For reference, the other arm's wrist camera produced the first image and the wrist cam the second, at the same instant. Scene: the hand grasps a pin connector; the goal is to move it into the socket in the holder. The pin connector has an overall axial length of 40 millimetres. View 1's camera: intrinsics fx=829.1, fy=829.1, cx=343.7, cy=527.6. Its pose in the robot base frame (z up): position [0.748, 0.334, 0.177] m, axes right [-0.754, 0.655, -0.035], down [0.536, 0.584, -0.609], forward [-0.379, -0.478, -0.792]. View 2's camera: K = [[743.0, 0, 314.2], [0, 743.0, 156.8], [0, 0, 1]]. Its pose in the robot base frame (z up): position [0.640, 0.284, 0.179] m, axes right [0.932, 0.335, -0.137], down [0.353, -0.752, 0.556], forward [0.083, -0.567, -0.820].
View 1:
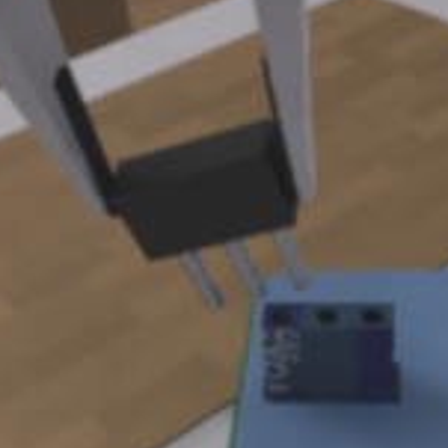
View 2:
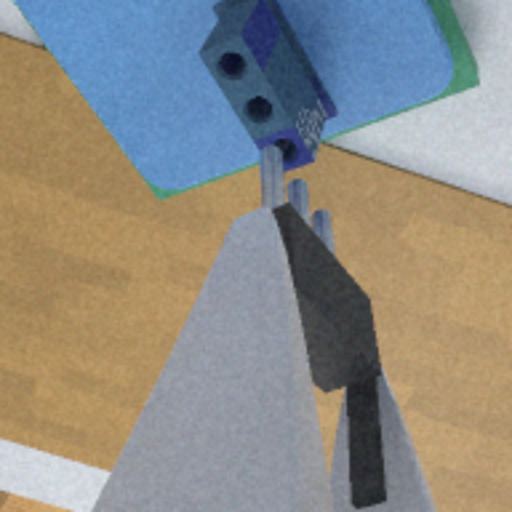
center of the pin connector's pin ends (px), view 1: (259, 294)
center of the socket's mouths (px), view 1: (328, 315)
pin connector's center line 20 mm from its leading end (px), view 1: (226, 232)
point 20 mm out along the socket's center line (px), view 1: (323, 249)
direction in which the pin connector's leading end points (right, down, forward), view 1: [0.30, 0.50, 0.81]
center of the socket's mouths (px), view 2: (258, 109)
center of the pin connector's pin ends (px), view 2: (297, 186)
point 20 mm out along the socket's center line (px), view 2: (239, 159)
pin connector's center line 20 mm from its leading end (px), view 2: (303, 257)
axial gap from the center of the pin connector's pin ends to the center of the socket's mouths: 8.6 mm
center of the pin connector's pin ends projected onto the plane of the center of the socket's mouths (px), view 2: (302, 164)
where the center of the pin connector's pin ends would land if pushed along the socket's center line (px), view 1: (263, 321)

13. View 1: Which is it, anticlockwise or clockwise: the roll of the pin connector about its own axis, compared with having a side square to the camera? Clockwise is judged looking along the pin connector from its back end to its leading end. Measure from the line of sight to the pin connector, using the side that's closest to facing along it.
clockwise

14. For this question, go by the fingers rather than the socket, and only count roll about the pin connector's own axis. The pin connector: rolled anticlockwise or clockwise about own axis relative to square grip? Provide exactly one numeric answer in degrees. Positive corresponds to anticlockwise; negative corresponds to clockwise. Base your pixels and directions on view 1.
0

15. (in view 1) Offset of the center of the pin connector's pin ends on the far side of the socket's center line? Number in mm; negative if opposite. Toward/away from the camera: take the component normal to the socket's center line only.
-0.1

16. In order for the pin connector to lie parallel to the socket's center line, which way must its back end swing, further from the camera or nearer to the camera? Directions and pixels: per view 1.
further

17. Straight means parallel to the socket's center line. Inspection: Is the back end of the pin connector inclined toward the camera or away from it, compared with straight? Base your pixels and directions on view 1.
The back end is inclined 4° toward the camera.

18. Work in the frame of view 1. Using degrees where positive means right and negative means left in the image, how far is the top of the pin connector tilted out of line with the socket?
-16°

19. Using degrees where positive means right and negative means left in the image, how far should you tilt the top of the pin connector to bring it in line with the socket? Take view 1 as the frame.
16°
